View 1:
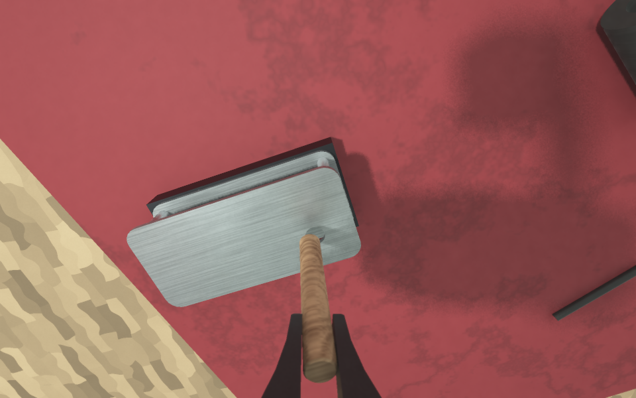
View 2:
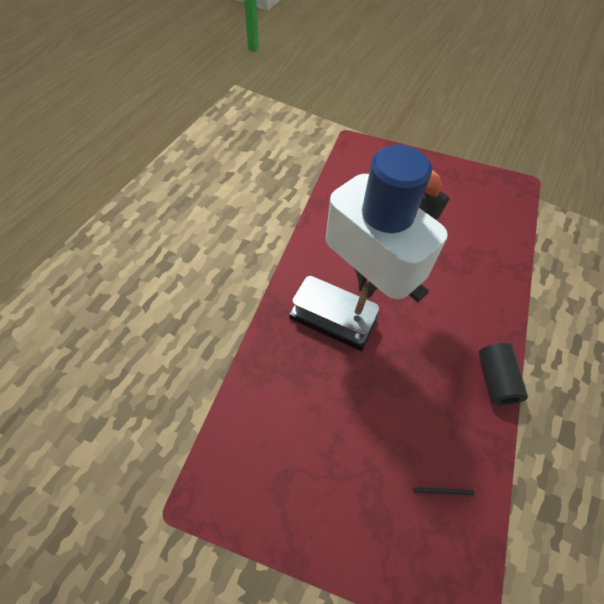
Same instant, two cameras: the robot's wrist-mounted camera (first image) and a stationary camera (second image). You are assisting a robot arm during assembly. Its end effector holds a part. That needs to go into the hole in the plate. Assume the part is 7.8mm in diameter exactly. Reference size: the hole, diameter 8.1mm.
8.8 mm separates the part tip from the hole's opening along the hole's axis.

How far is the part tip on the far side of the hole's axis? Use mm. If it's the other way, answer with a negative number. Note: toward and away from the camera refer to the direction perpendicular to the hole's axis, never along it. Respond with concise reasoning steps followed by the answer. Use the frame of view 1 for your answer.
View 1: tip at (309, 242), hole at (315, 235)
View 2: tip at (358, 311), hole at (357, 318)
Let g be the gap along the axis, d the offset away from view 1's camera, and s the offset to the right in view 1
s ≈ -2.2 mm
In view 1 it looks 2.4 mm out along the axis: 0.51 g + 0.86 d + 0.01 s = 2.4
In view 2 it looks 7.1 mm out along the axis: 0.49 g - 0.78 d - 0.39 s = 7.1
Solving: g = 8.9 mm, d = -2.4 mm
Answer: -2.4

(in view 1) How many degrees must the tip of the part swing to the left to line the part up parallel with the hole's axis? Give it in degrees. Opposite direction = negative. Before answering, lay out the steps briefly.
Tip at (309, 242)
50 mm back along its center line: (319, 357)
If it were straight, that would be at (311, 358)
The difference has a component of 8.3 px to the right
At about 4.32 px/mm, that's 8.3 / 4.32 = 1.9 mm
Its rear end leans asin(1.9 / 50) = 2° that way, so its tip points to the left
Answer: -2

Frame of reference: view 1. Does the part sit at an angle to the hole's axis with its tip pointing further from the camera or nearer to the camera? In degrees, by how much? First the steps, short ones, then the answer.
If it were straight, the part would be seen about 32° from end-on
It's seen about 32° from end-on
Its rear end leans 32 - 32 = 0°
Answer: 0°
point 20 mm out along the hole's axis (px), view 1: (316, 265)
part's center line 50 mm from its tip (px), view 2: (366, 287)
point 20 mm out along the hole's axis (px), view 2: (359, 309)
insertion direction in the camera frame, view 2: [-0.02, 0.51, 0.86]
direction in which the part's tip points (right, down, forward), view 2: [-0.06, 0.49, 0.87]
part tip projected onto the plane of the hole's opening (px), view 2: (357, 315)
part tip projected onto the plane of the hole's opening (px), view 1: (309, 230)

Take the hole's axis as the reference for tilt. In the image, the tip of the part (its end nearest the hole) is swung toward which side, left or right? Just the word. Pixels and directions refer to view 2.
left

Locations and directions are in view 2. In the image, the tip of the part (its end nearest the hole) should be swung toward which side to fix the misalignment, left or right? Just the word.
right

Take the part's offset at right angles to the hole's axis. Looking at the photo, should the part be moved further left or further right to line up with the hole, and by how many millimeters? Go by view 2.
Further right, 0.9 mm

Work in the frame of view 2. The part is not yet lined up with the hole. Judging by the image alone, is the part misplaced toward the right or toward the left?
Toward the left
